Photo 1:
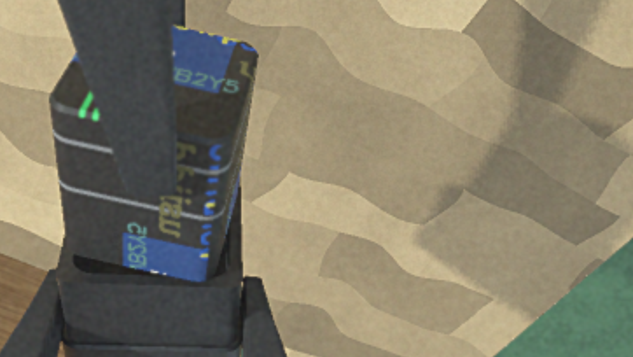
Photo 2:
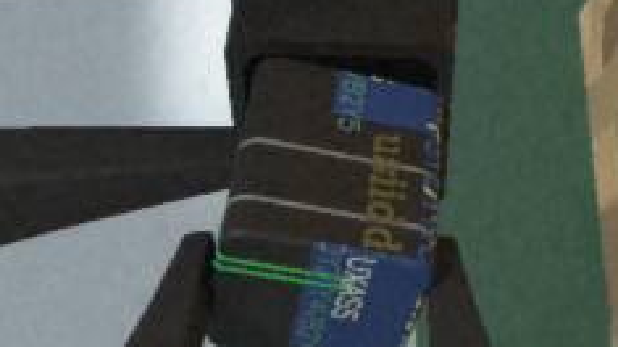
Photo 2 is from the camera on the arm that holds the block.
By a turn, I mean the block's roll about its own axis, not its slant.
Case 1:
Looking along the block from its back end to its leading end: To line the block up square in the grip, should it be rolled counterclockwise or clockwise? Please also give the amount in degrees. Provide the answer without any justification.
11° counterclockwise
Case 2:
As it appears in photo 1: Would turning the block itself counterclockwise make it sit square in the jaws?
yes
